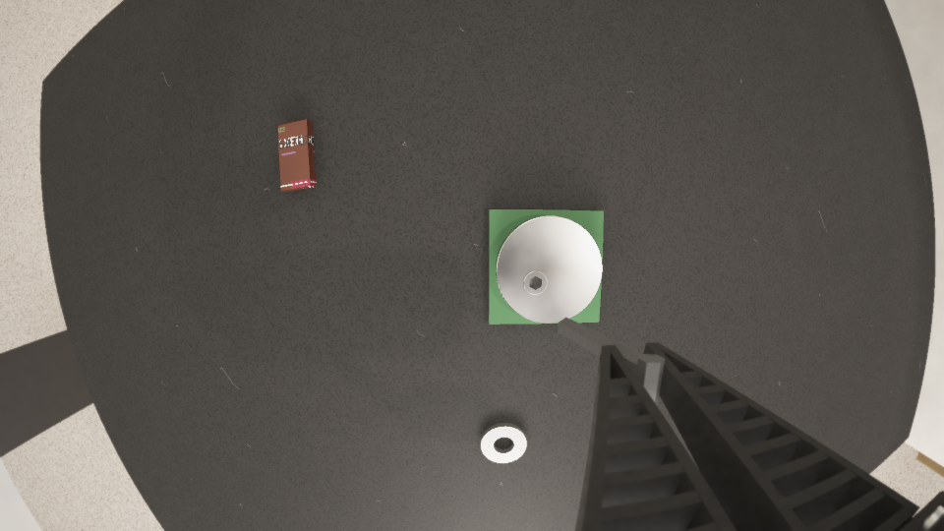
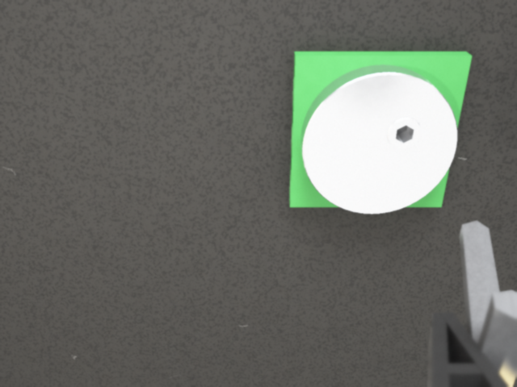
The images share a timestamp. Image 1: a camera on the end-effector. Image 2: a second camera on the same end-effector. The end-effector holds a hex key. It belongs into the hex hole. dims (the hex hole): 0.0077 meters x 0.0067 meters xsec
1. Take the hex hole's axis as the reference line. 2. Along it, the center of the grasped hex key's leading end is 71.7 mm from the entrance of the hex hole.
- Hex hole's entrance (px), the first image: [535, 283]
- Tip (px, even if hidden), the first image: [565, 326]
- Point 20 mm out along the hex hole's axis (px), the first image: [541, 290]
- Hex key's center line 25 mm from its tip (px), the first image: [603, 346]
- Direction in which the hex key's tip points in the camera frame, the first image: [-0.28, -0.11, 0.95]
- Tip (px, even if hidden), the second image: [473, 231]
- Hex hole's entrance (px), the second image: [404, 134]
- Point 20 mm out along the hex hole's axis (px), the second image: [419, 156]
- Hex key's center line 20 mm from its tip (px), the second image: [479, 279]
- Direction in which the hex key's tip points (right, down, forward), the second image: [0.28, -0.48, 0.83]
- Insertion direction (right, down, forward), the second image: [0.00, -0.49, 0.87]
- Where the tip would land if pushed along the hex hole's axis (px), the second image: [404, 126]
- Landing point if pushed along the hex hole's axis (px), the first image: [536, 288]

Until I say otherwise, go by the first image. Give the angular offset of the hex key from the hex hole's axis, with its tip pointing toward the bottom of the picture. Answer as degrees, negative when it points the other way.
1

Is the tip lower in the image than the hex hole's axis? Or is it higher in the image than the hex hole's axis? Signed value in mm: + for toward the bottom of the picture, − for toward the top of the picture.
3.0

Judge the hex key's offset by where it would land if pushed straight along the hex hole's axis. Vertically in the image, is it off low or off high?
Low

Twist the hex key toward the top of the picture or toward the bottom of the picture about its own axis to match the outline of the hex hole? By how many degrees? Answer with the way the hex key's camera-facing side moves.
0°

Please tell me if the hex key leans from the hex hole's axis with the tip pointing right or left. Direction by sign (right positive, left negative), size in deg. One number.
-16
